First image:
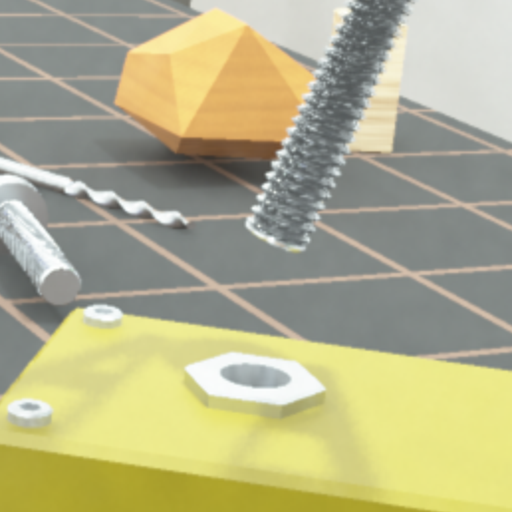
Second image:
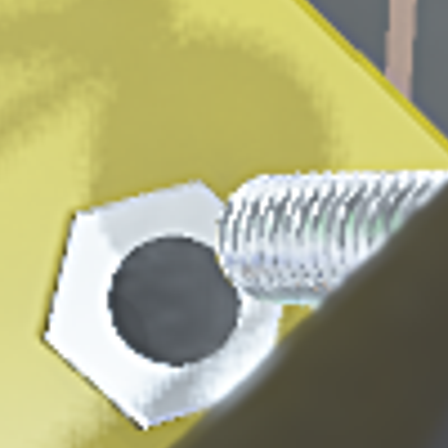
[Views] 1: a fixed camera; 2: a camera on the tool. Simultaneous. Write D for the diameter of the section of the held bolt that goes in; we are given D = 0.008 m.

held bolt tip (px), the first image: (274, 238)
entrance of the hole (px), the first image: (255, 375)
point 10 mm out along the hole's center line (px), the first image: (264, 296)
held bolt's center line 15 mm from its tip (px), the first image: (326, 122)
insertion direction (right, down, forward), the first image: [-0.10, 0.92, 0.38]
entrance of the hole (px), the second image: (175, 300)
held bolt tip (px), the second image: (268, 238)
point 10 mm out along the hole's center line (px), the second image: (210, 283)
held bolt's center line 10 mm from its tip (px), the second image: (360, 240)
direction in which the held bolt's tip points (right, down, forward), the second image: [-0.69, 0.01, 0.72]
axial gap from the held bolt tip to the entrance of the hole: 16.3 mm
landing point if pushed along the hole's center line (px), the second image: (206, 271)
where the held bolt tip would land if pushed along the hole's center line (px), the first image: (260, 368)
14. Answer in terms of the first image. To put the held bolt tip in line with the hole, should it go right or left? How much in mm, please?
0.5 mm left
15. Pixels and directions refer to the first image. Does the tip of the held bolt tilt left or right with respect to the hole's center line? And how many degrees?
18° left
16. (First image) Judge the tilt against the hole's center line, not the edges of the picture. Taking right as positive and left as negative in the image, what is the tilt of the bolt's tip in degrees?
-18°
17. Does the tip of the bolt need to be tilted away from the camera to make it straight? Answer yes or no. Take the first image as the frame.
yes
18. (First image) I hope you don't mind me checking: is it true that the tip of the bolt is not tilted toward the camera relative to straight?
No
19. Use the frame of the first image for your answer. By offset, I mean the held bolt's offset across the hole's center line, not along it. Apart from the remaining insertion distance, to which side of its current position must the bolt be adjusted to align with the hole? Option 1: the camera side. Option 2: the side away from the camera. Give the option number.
1
